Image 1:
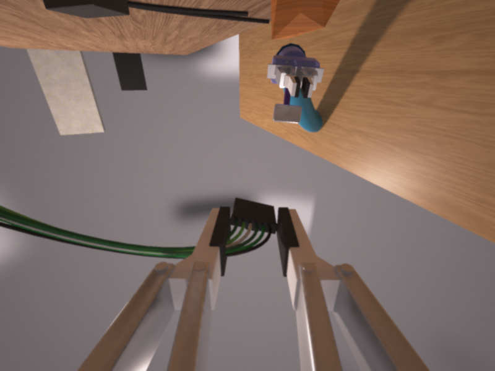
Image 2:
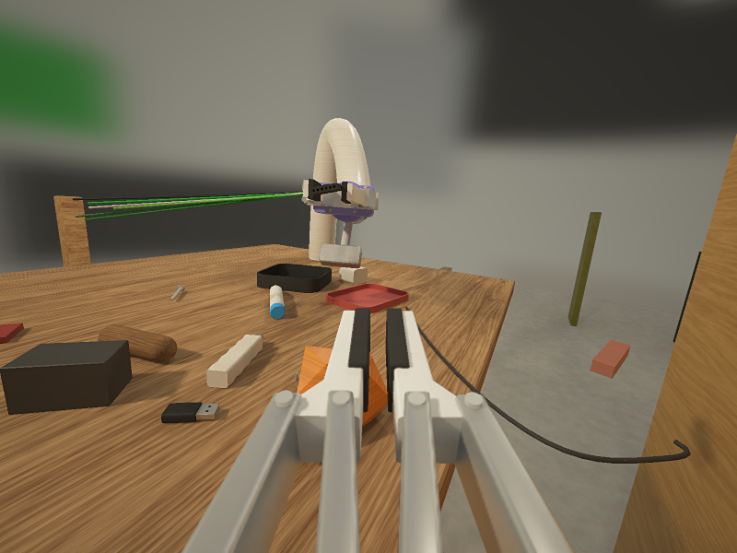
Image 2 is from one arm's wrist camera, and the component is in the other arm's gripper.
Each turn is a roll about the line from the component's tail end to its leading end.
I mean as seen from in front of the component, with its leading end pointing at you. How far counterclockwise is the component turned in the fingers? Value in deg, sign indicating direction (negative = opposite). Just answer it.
14
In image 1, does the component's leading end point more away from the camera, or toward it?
away
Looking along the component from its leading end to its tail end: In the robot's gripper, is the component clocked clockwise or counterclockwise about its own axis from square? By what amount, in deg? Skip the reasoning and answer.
counterclockwise, 14 degrees
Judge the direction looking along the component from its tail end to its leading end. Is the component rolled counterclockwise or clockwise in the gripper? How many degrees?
clockwise, 14 degrees
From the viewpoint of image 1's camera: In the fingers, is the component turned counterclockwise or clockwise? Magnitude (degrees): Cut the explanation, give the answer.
clockwise, 14 degrees
